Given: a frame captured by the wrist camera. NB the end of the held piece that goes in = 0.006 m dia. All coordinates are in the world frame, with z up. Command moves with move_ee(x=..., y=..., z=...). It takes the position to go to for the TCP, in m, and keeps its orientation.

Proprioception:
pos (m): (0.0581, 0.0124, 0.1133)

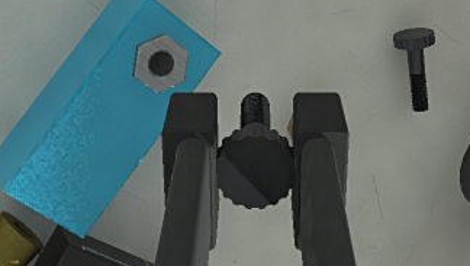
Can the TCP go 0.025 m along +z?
move_ee(x=0.0581, y=0.0124, z=0.1383)
